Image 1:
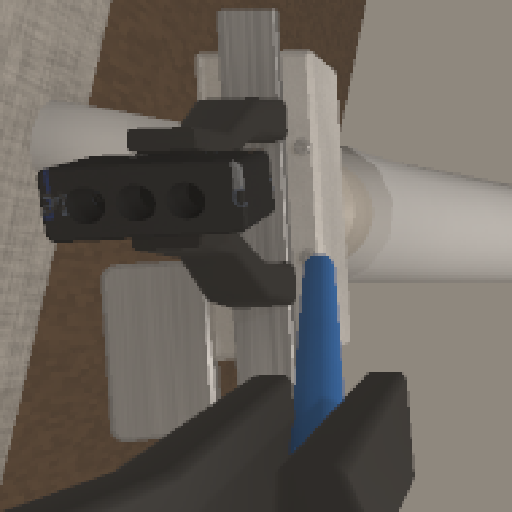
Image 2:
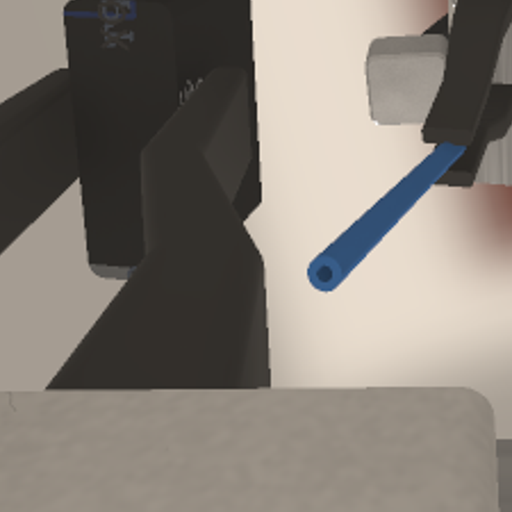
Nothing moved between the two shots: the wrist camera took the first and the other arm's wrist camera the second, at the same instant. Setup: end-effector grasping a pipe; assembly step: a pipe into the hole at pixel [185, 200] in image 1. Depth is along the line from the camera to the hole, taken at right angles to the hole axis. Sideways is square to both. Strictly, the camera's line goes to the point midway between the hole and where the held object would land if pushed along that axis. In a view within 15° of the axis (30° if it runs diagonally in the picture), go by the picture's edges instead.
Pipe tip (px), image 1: (319, 268)
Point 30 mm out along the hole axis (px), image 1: (133, 224)
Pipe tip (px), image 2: (324, 273)
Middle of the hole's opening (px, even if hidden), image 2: (216, 137)
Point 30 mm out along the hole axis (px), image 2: (286, 80)
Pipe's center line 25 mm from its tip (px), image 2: (366, 232)
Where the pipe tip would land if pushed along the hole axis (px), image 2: (309, 296)
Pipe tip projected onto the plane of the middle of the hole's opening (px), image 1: (325, 261)
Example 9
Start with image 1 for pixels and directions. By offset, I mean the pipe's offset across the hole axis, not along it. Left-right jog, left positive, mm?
28 mm
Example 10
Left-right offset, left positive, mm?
-28 mm
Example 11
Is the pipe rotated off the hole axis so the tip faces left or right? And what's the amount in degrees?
11° left
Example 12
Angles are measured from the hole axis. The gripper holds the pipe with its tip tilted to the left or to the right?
The tip is tilted to the left.
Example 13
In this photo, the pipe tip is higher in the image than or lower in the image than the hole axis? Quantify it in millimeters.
14 mm lower
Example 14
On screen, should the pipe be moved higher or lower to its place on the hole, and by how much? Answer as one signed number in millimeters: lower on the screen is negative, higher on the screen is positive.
+14 mm
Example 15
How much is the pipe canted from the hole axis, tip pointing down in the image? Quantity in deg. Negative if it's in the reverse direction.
0
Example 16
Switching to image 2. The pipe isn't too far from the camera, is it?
Yes, it is.
